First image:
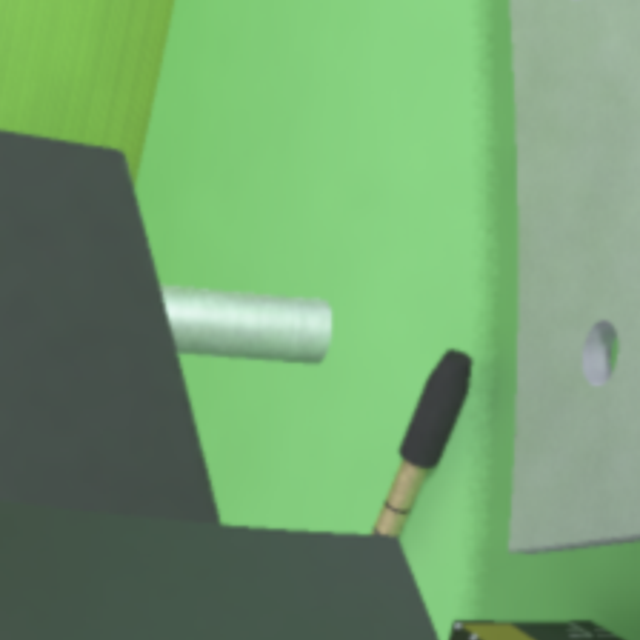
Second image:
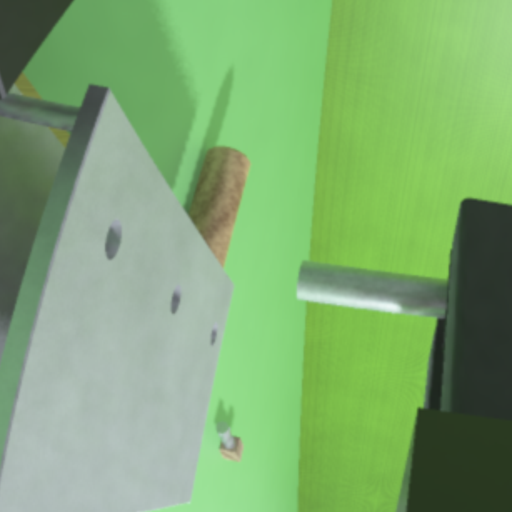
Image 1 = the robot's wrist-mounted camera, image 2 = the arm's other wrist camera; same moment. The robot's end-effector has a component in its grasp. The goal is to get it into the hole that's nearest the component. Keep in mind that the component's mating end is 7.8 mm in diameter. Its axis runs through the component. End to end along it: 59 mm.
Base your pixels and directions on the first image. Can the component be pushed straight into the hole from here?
No. Swing the component's rear end 3° toward the top of the picture, pivoting on its tip. Move the component 1.0 mm toward the top of the picture. Then guide it straight in.
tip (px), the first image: (320, 332)
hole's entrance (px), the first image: (600, 352)
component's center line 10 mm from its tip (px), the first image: (240, 325)
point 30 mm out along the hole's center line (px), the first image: (398, 332)
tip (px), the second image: (300, 279)
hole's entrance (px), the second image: (113, 239)
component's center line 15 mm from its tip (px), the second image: (376, 290)
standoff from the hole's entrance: 40.5 mm
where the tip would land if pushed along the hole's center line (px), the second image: (111, 238)
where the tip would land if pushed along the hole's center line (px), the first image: (600, 361)
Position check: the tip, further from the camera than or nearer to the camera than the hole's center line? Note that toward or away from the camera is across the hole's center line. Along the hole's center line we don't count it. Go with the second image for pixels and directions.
nearer
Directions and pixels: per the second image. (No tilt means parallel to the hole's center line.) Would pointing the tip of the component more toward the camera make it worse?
No
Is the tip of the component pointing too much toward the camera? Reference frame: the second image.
No
